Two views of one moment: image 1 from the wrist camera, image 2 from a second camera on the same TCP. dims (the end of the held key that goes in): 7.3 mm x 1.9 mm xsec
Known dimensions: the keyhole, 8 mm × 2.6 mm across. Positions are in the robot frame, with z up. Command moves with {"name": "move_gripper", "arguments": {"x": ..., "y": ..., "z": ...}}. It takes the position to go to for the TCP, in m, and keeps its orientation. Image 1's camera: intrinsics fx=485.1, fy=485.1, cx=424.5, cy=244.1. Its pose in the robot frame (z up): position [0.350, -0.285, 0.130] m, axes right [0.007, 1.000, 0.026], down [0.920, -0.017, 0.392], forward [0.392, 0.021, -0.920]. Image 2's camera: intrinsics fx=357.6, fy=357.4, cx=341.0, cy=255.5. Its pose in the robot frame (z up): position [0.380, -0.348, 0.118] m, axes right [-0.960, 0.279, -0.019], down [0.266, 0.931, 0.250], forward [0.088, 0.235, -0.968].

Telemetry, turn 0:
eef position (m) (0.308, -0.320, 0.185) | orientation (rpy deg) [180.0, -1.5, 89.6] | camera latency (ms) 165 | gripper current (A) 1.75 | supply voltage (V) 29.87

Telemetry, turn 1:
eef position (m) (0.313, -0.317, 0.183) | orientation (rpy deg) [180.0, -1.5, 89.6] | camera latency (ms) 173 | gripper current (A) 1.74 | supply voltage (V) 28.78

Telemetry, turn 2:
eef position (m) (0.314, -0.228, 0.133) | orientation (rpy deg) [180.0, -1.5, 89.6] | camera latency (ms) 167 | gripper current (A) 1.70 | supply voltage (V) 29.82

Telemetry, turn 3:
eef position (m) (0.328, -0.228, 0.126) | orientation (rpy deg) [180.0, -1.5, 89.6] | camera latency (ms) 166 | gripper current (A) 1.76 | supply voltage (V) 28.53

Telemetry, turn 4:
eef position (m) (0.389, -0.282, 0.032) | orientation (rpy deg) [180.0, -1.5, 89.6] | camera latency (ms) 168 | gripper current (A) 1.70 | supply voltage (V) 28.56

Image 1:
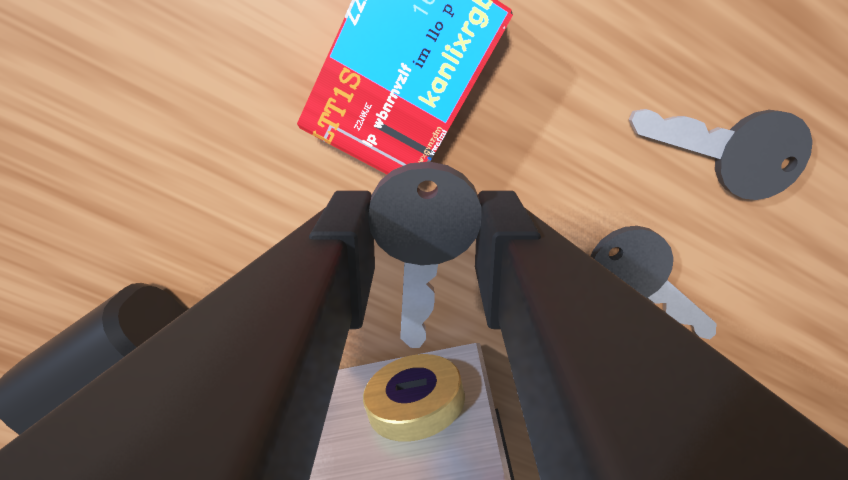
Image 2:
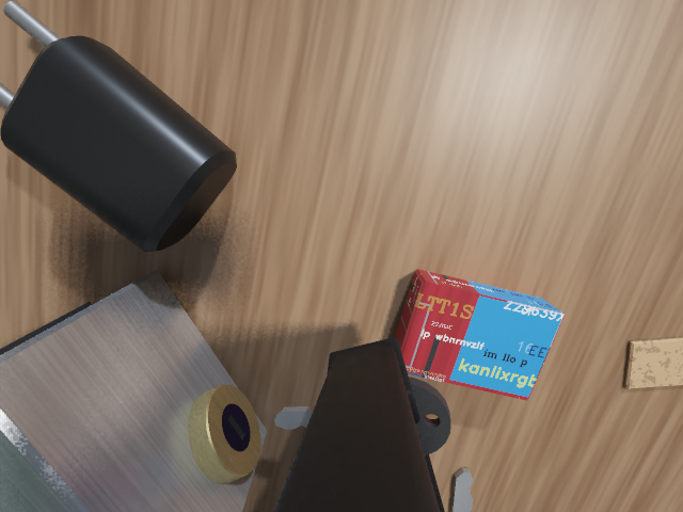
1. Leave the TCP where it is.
{"name": "move_gripper", "arguments": {"x": 0.389, "y": -0.282, "z": 0.032}}

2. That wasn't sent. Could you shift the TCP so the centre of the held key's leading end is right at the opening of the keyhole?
{"name": "move_gripper", "arguments": {"x": 0.401, "y": -0.283, "z": 0.032}}

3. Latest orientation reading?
[180.0, -1.5, 89.6]
